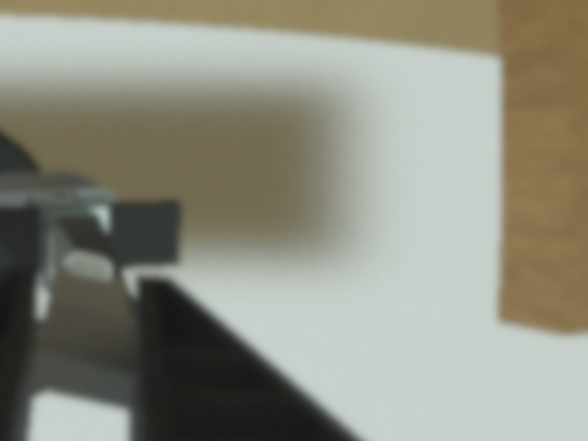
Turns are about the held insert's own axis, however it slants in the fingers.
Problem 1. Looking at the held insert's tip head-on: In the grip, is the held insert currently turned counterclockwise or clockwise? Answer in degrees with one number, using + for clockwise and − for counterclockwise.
-11
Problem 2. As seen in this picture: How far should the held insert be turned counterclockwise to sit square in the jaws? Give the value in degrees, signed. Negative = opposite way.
+11
